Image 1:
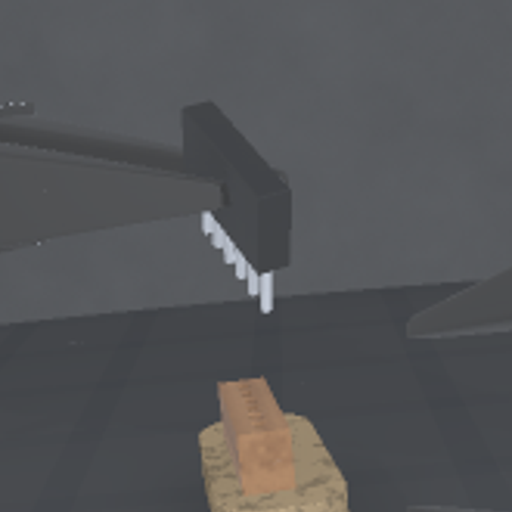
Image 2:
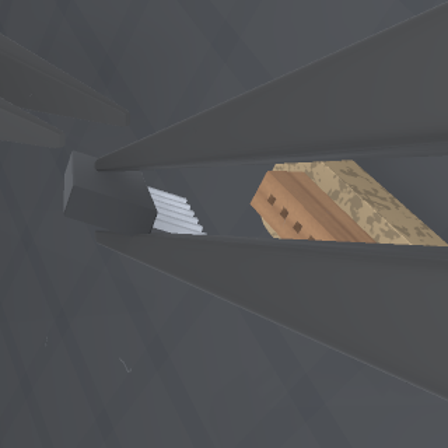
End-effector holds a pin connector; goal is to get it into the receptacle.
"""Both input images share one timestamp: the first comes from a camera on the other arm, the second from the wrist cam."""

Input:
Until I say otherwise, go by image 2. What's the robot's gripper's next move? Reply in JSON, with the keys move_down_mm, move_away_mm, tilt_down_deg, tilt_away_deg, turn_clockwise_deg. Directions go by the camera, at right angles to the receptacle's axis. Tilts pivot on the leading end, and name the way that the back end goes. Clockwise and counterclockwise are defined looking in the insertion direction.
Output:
{"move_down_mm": 3.9, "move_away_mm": -3.4, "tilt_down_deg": 18, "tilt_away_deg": -24, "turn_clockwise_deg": 17}

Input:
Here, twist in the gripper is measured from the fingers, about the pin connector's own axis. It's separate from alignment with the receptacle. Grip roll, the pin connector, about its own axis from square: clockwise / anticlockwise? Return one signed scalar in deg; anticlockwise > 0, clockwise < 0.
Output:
-16.1
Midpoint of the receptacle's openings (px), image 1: [251, 404]
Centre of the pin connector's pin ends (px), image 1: [235, 268]
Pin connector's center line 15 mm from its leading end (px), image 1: [234, 203]
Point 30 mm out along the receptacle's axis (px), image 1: [236, 253]
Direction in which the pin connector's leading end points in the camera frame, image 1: [-0.11, 0.68, 0.73]
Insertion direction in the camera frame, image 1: [0.05, 0.94, 0.33]
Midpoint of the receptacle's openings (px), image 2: [303, 234]
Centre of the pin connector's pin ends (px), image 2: [194, 218]
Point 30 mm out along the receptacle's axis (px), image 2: [198, 238]
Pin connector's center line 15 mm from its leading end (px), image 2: [125, 197]
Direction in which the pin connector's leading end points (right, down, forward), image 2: [0.95, 0.29, 0.14]
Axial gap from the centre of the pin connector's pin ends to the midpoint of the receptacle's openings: 28.1 mm
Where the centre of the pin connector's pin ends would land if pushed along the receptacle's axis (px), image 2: [291, 217]
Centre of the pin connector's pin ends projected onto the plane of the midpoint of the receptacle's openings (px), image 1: [250, 412]
